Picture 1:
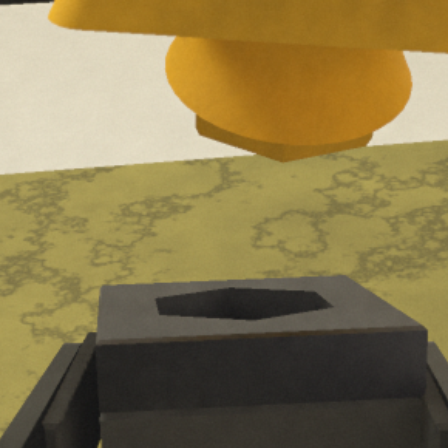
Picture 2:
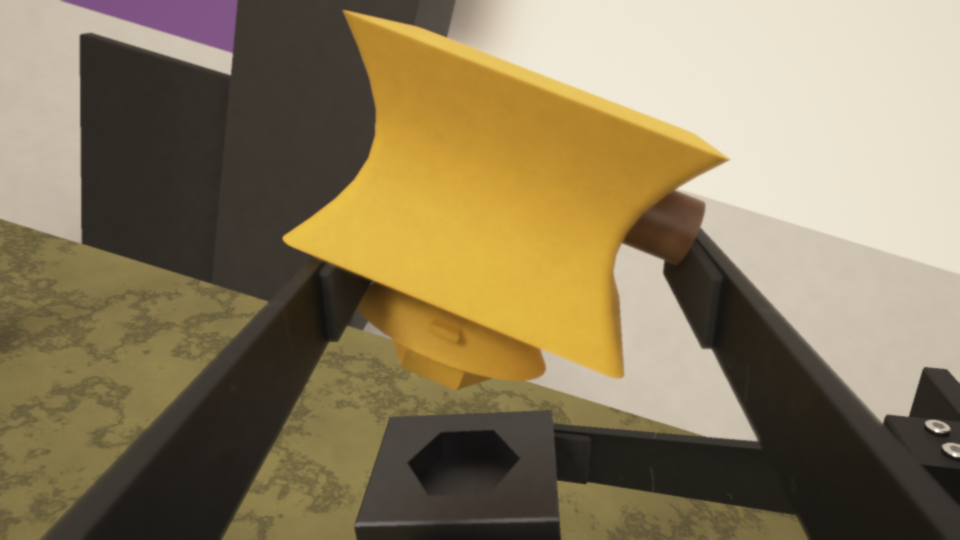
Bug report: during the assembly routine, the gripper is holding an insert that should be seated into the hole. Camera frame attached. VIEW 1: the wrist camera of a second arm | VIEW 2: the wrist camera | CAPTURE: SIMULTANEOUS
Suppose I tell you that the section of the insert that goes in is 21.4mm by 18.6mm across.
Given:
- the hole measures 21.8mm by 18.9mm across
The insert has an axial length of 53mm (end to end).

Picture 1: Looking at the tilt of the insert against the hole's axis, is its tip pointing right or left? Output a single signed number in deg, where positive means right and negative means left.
-6
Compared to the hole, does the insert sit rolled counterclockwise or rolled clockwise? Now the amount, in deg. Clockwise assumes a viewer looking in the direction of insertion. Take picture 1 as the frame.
7° clockwise
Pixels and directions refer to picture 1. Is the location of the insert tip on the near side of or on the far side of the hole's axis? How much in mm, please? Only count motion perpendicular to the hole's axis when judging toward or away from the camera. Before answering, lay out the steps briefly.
Picture 1: tip at (282, 120), hole at (241, 302)
Picture 2: tip at (440, 358), hole at (463, 460)
Let g be the gap along the axis, d the offset away from picture 1's camera, and s the offset to the right in picture 1
s ≈ 4.7 mm
In picture 1 it looks 19.7 mm out along the axis: 0.99 g + 0.17 d = 19.7
In picture 2 it looks -1.9 mm across the axis (right is positive): -0.95 d + 0.3 s = -1.9
Solving: g = 19.3 mm, d = 3.5 mm
So: 3.5 mm to the far side
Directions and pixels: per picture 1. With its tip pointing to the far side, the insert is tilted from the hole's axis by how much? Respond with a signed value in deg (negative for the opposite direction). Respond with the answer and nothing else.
24
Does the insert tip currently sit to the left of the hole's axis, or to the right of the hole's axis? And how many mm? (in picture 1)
4.7 mm right
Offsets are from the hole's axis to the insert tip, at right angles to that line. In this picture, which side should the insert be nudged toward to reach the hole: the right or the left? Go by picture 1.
It should be nudged toward the left.
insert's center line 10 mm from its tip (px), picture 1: (291, 27)
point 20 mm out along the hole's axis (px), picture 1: (238, 116)
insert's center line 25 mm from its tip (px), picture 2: (485, 238)
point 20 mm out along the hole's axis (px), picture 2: (452, 369)
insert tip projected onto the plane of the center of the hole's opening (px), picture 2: (451, 444)
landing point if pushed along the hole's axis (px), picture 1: (282, 296)
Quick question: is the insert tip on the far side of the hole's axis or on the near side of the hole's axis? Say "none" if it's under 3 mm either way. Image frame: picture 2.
far side
